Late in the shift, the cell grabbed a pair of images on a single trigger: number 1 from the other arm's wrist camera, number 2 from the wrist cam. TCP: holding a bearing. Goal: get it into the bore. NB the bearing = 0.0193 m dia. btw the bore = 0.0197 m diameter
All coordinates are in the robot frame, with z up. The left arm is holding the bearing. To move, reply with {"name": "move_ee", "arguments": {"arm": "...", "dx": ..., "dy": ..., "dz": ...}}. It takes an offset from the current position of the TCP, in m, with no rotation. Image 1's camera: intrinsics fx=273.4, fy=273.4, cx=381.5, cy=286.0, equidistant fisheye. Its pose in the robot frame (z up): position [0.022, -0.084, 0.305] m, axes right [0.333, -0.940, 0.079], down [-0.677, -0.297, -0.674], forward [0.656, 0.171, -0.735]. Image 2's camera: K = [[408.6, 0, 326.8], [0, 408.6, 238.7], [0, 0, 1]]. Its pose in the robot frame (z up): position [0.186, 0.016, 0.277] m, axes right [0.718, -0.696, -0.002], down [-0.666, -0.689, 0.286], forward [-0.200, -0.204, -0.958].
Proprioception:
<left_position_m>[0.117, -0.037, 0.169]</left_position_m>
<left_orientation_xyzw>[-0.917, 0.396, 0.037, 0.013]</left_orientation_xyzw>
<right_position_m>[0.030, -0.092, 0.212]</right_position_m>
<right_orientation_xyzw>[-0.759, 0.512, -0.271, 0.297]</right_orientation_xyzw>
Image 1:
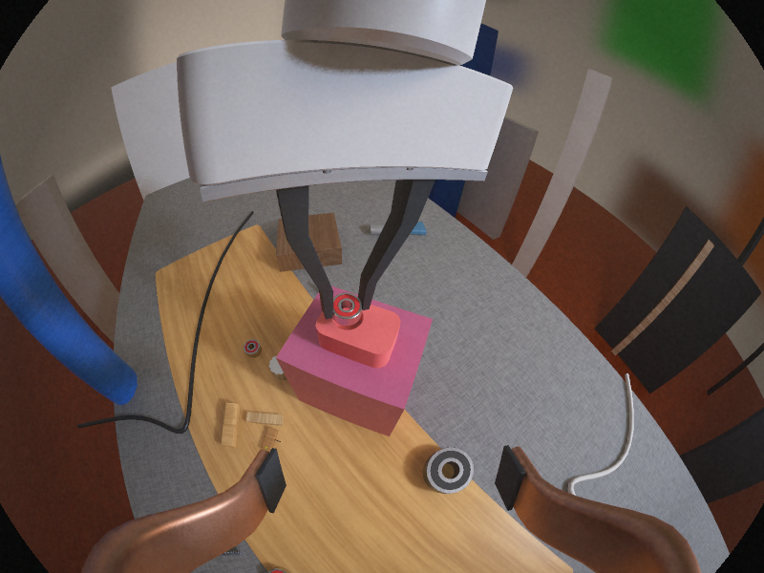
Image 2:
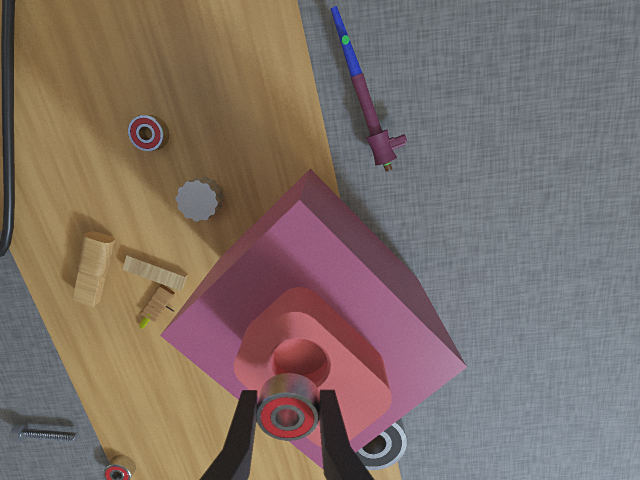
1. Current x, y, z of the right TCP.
[0.030, -0.092, 0.212]
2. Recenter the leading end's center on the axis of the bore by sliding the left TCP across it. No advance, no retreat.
{"name": "move_ee", "arguments": {"arm": "left", "dx": 0.005, "dy": 0.001, "dz": 0.000}}
